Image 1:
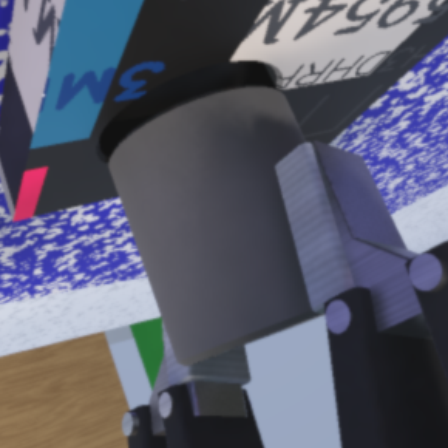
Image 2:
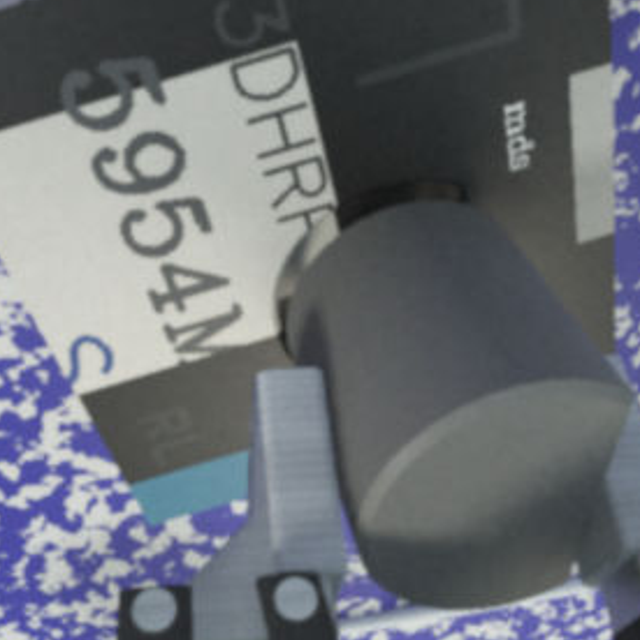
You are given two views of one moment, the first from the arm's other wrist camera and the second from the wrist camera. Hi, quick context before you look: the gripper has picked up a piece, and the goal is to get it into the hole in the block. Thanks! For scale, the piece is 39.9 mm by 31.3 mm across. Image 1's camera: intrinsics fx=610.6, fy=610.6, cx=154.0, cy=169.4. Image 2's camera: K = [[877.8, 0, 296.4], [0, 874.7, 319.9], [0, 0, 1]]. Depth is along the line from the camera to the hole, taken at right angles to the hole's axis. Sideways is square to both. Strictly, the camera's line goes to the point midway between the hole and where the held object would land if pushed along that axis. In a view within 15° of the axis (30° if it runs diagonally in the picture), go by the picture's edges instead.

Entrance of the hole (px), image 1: (190, 120)
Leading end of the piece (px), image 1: (196, 133)
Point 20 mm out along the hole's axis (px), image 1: (226, 203)
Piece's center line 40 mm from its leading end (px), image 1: (269, 314)
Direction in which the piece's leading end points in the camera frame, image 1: [-0.33, -0.89, 0.31]
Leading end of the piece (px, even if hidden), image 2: (407, 307)
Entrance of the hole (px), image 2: (402, 296)
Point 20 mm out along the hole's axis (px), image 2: (438, 375)
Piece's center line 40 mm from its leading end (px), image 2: (506, 491)
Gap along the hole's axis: 3.2 mm
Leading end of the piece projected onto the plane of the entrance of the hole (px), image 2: (402, 296)
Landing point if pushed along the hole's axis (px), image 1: (190, 120)
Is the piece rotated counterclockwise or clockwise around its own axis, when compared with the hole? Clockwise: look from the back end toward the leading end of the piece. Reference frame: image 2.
Clockwise
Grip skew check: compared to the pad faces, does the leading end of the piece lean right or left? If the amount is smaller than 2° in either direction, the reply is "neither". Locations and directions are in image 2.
Left
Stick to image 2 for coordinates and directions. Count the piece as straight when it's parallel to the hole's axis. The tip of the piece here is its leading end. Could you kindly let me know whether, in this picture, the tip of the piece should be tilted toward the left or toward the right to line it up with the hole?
The tip should be tilted toward the right.
